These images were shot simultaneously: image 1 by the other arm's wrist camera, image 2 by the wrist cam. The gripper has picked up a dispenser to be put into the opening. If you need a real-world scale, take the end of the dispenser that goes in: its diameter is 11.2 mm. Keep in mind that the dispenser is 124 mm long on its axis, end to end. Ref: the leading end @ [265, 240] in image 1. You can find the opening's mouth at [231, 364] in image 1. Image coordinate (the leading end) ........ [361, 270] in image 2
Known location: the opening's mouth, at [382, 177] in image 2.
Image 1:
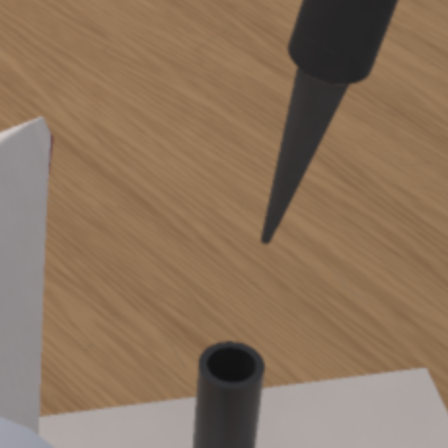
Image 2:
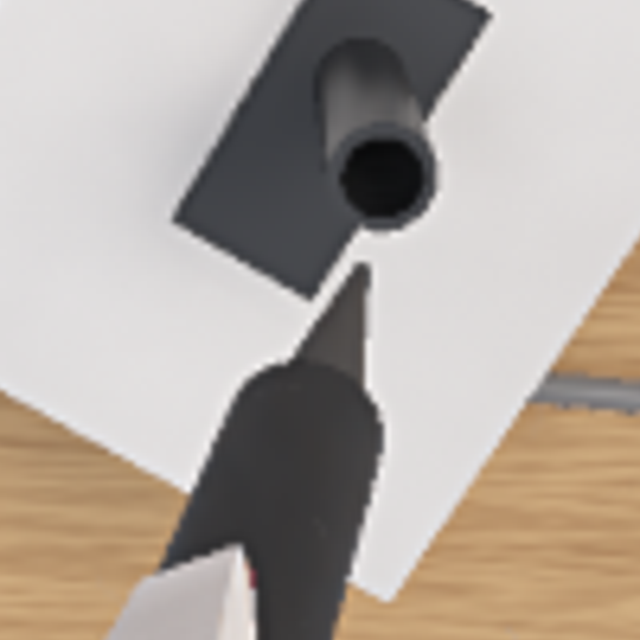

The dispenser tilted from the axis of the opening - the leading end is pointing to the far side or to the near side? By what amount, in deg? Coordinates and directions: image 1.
Far side, 3°

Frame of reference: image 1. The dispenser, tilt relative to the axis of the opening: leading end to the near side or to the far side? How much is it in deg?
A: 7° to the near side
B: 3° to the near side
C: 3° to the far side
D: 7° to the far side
C

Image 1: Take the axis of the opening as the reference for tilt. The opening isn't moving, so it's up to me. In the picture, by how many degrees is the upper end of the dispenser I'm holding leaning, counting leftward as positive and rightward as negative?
-10°

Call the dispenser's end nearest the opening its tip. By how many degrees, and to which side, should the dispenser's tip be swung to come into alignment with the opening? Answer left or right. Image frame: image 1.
10 degrees, right

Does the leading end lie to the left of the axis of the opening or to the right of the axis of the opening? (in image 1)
Right

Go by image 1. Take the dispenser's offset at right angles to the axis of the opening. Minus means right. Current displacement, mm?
-4.7 mm

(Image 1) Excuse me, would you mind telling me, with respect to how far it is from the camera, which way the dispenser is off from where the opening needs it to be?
Too near the camera

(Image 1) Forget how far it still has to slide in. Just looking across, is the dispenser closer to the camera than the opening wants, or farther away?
closer

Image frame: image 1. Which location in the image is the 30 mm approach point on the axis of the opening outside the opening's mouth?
[240, 269]

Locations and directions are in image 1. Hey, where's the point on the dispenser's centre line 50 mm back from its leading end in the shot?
[330, 55]

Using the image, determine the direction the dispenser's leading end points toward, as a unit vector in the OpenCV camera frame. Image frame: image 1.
[-0.18, 0.67, 0.72]

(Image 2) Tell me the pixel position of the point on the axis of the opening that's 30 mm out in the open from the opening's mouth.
[395, 234]

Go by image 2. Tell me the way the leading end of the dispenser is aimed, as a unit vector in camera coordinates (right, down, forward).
[0.16, -0.43, 0.89]

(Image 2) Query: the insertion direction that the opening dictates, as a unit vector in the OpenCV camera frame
[0.00, -0.38, 0.93]

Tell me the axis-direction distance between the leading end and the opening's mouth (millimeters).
40.5 mm

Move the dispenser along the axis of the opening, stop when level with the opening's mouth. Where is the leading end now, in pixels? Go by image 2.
[347, 189]

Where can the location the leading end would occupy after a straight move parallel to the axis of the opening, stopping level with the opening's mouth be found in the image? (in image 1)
[251, 372]

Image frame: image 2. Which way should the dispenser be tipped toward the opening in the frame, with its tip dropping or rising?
dropping

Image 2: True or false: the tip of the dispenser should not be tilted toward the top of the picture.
True
